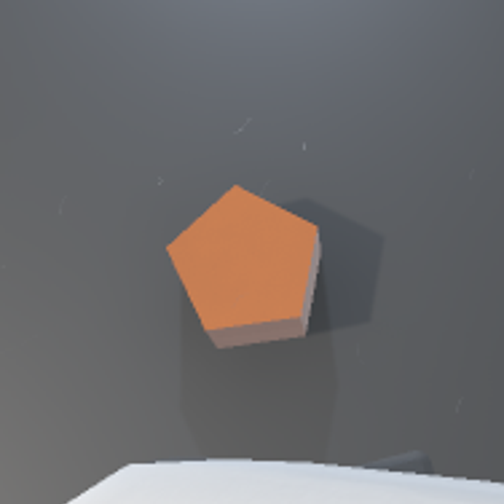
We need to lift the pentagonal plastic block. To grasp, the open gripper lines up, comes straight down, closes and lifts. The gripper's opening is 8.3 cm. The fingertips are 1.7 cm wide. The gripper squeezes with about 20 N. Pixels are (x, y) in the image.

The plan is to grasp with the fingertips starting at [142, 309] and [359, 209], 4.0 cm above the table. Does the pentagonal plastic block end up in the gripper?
No
